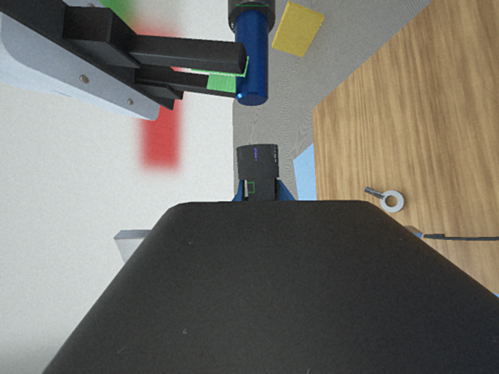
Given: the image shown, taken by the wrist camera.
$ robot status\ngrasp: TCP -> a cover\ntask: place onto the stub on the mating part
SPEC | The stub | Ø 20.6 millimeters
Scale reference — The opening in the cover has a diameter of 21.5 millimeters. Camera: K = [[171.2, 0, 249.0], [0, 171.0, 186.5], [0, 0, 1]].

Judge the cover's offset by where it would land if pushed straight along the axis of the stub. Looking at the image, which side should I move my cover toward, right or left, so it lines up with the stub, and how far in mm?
Left, 3.2 mm
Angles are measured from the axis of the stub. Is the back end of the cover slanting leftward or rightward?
It slants rightward.
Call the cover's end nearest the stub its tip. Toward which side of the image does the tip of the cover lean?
Left
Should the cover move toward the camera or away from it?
toward
